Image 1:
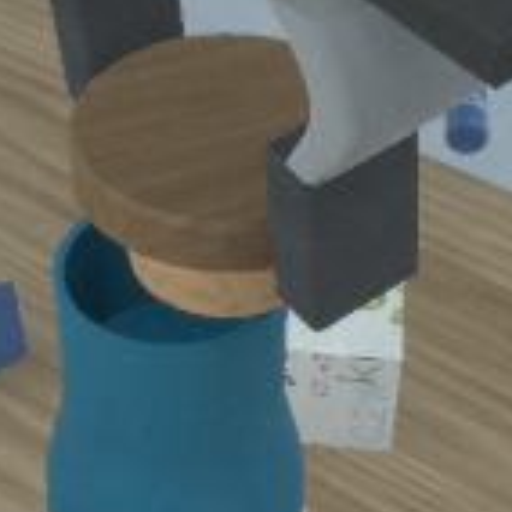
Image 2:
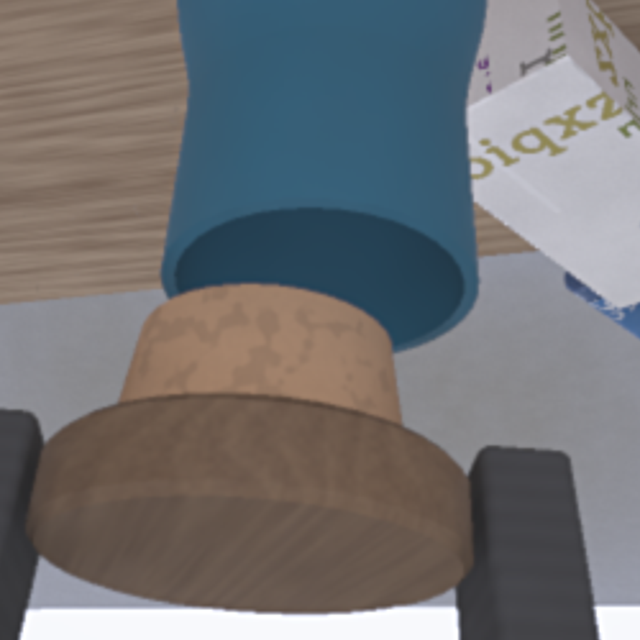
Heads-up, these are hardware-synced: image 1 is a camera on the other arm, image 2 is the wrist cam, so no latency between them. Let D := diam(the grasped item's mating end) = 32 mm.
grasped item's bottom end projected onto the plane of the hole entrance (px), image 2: (269, 313)
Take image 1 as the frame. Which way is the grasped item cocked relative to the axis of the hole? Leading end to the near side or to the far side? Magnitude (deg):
0°
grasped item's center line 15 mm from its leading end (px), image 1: (227, 170)
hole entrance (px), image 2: (318, 290)
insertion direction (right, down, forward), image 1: [0.00, 0.78, 0.63]
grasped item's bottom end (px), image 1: (226, 247)
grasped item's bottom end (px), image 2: (266, 348)
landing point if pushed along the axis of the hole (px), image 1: (226, 270)
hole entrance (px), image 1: (171, 266)
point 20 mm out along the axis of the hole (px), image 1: (169, 164)
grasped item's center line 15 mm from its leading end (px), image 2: (255, 476)
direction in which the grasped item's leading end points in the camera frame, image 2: [0.06, -0.80, 0.60]
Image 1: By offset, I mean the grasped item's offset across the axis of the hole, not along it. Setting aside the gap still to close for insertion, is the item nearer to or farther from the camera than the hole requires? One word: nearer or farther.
nearer
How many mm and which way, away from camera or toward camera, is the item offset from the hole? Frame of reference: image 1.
0.9 mm toward the camera.
